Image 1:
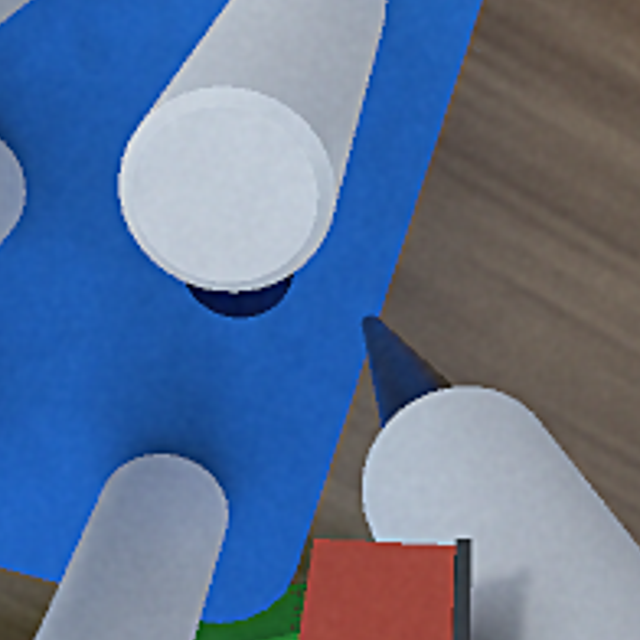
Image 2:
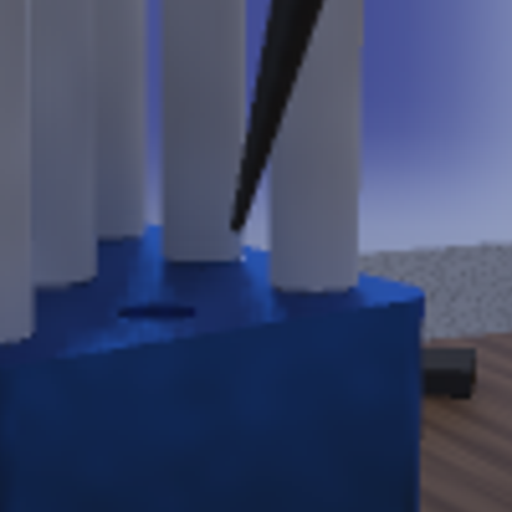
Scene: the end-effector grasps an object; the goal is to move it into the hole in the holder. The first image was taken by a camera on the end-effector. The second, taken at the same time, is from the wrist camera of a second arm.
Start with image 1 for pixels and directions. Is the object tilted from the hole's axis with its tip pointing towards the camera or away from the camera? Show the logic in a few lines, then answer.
Tip at [370, 324]
50 mm back along its center line: [473, 505]
If it were straight, that would be at [322, 617]
The difference has a component of 133.5 px towards the camera
At about 13.71 px/mm, that's 133.5 / 13.71 = 9.7 mm
Its back end leans asin(9.7 / 50) = 11° that way, so its tip points away from the camera
Final answer: Away

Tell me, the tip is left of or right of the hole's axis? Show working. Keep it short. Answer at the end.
Tip at [370, 324], hole at [237, 265]
Gap along the axis ≈ 13.2 mm
Pushed straight in, it lands at [379, 274]
Its miss has a component of 138.3 px right
Scale that way ≈ 9.91 px/mm
Offset = 138.3 / 9.91 = 14.0 mm
Final answer: Right

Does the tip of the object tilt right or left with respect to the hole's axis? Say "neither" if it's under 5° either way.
Left
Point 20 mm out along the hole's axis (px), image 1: [206, 343]
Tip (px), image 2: [235, 231]
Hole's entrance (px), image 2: [158, 312]
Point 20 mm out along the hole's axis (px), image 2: [157, 173]
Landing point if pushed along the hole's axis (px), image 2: [235, 326]
